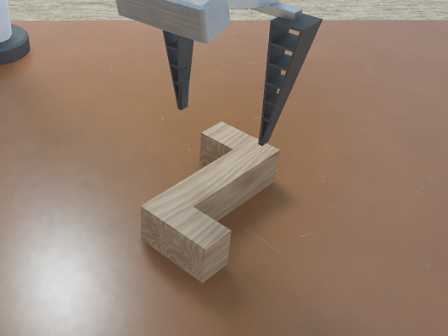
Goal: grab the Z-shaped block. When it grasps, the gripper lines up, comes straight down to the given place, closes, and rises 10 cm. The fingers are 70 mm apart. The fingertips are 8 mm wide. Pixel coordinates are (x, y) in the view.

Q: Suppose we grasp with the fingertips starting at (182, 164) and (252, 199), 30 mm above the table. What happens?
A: It's held firmly, and lifts cleanly.
